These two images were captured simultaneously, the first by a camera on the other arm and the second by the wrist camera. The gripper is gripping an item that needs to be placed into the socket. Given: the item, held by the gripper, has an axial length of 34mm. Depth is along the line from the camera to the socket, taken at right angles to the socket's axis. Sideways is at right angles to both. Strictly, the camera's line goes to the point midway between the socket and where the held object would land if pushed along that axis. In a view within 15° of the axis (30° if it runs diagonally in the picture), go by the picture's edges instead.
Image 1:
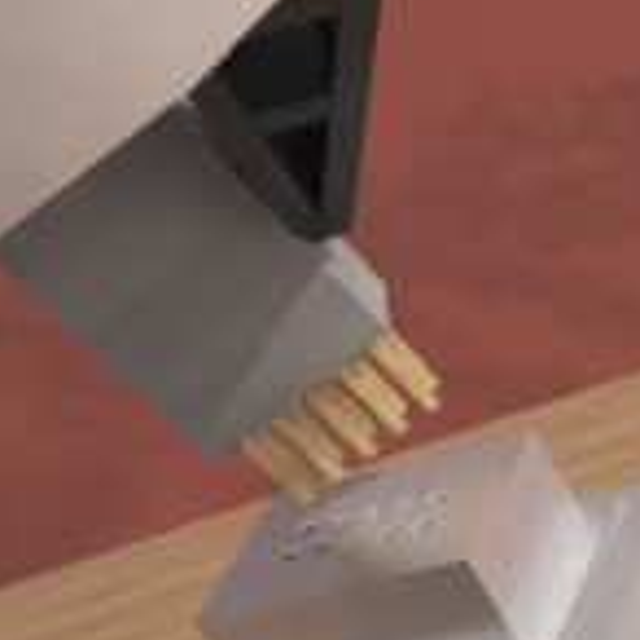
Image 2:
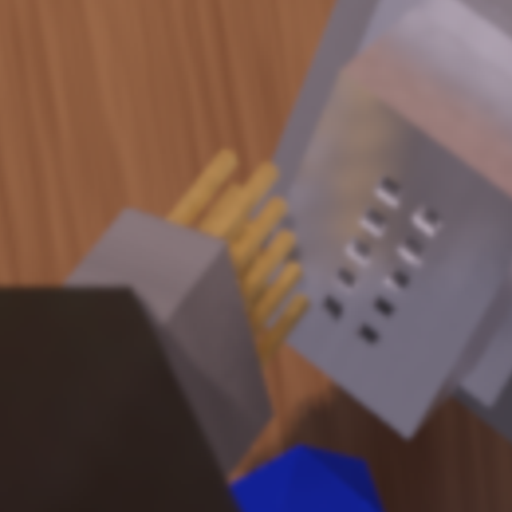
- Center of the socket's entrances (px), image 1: (363, 525)
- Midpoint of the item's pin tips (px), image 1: (371, 442)
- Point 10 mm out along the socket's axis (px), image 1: (278, 395)
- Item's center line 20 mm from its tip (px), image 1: (140, 216)
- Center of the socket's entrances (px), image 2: (378, 265)
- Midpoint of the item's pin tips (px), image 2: (267, 229)
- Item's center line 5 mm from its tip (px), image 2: (217, 295)
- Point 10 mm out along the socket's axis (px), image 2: (267, 370)
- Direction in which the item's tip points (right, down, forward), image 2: [0.59, -0.64, 0.50]
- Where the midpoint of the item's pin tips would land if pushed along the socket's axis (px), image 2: (292, 207)
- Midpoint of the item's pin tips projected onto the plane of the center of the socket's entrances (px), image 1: (389, 470)
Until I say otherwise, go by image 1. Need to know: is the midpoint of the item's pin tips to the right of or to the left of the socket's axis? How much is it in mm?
Right, 3.1 mm
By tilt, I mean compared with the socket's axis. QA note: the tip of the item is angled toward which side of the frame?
Right
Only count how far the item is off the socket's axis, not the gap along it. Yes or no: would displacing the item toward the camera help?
Yes
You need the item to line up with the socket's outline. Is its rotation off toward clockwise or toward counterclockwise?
It's off toward counterclockwise.
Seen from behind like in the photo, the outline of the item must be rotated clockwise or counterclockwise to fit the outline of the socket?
clockwise
